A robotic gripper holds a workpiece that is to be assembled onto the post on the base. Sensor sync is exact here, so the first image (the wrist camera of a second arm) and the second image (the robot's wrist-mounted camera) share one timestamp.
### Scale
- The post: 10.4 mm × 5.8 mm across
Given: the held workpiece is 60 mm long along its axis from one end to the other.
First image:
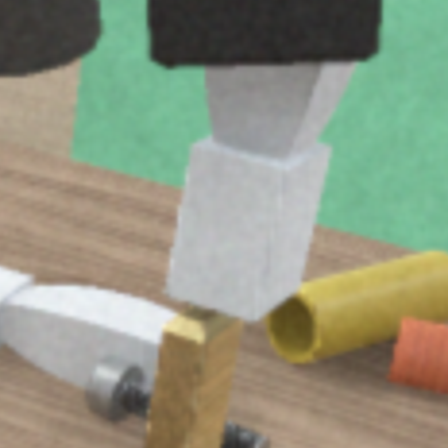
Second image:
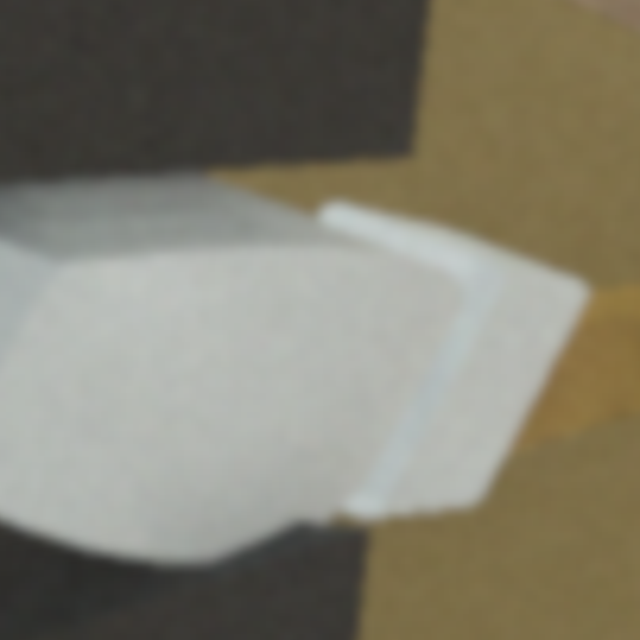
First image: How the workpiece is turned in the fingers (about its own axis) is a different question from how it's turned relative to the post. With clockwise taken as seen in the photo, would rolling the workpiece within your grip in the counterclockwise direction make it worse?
No
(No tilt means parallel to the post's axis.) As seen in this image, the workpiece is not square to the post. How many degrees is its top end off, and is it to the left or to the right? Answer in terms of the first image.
2 degrees, to the right
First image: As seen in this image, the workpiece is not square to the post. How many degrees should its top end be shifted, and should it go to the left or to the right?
2 degrees, to the left
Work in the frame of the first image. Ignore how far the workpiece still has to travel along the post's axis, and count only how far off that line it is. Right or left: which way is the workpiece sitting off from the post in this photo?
right
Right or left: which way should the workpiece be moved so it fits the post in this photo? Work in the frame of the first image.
left
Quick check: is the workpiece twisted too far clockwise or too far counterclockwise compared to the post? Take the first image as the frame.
counterclockwise
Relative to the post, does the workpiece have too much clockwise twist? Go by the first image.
No.
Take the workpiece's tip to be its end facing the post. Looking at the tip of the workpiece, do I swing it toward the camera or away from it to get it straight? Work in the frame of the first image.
Away
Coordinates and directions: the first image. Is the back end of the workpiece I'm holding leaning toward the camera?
No.
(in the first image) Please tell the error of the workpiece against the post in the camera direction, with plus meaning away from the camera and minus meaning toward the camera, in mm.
+2.2 mm
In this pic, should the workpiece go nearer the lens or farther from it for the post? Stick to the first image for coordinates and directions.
Nearer
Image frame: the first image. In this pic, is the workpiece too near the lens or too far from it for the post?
Too far
